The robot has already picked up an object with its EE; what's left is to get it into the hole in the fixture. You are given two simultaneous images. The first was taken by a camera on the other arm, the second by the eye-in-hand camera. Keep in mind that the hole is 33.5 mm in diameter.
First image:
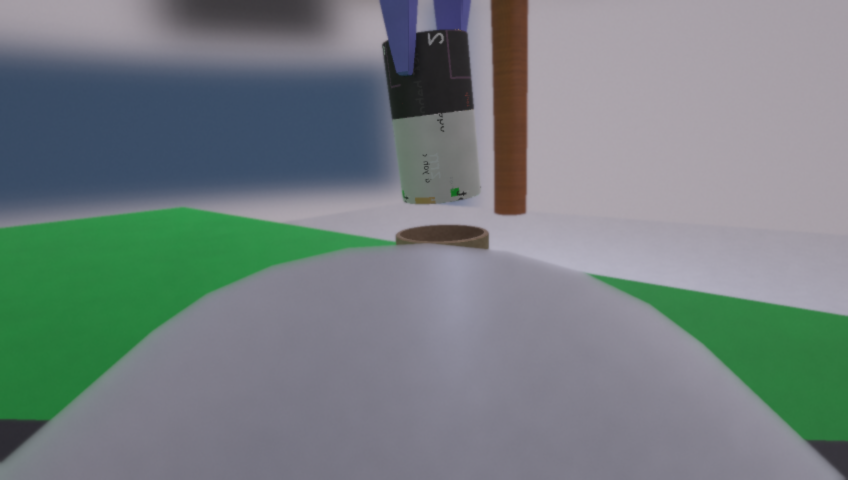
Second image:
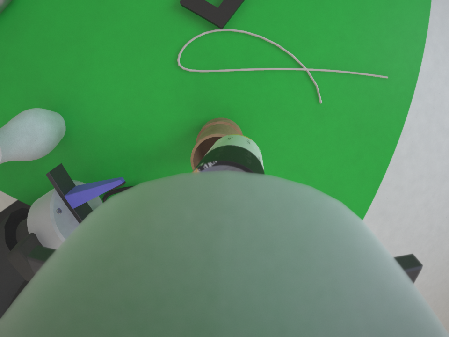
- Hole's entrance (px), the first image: (441, 232)
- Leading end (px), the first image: (441, 196)
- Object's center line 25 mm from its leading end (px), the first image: (435, 135)
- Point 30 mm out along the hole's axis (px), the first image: (439, 155)
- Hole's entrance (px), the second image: (218, 161)
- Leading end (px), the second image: (235, 160)
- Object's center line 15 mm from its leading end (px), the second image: (233, 168)
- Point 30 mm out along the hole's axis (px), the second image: (215, 177)
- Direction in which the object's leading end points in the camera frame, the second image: [0.11, -0.29, 0.95]
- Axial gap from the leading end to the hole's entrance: 13.2 mm
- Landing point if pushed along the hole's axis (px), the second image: (234, 154)
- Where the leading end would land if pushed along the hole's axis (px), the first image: (442, 227)
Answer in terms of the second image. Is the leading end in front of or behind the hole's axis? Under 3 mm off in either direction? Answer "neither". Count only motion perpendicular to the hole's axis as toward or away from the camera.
In front
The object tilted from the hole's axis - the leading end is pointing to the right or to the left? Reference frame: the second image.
Right
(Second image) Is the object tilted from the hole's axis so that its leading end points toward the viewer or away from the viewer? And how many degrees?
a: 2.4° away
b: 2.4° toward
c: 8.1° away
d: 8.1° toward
a
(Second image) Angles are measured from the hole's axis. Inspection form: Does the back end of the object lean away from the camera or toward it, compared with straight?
The back end leans 2.4° toward the camera.
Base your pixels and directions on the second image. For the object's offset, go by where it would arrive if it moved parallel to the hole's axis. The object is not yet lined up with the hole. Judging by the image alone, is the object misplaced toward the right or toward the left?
Toward the right
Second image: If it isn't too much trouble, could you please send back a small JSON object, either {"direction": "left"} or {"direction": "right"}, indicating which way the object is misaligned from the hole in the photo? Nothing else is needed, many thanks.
{"direction": "right"}
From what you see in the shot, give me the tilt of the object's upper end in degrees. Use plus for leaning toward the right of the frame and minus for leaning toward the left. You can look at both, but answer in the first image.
-4.6°
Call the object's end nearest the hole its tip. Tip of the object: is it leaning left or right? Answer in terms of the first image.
Right.
